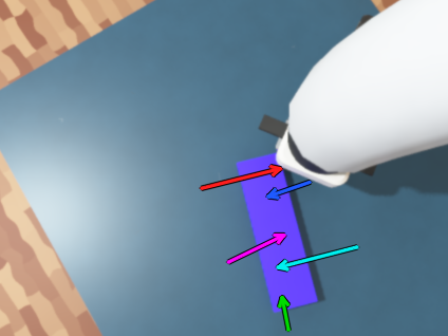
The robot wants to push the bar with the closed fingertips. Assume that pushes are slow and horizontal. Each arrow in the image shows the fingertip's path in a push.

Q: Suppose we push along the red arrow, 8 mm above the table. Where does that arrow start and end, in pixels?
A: From (201, 188) to (280, 168)

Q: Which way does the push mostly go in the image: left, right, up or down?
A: right

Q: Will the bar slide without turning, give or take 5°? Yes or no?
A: No
